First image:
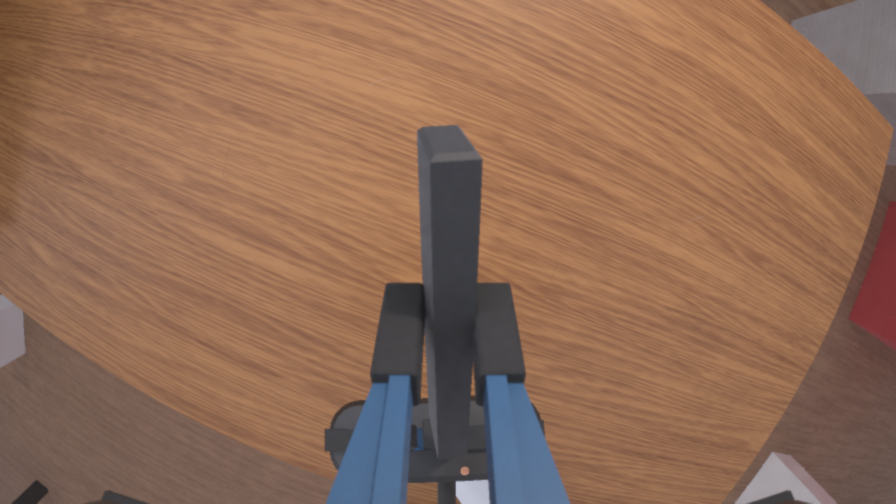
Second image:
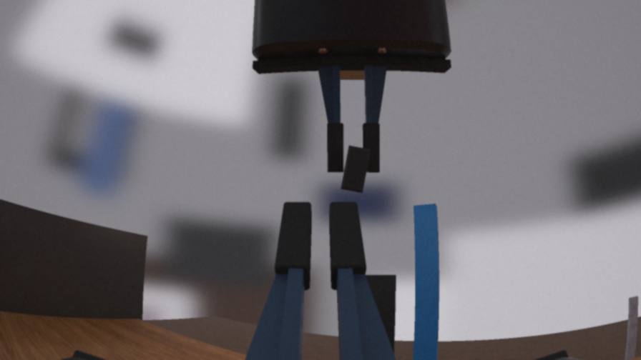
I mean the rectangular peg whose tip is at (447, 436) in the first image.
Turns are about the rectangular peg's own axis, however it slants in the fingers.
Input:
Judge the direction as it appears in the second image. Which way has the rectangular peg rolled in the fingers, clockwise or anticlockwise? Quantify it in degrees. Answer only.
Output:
Clockwise, 11°
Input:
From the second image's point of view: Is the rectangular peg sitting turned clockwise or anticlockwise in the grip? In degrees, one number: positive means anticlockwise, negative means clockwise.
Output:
-11
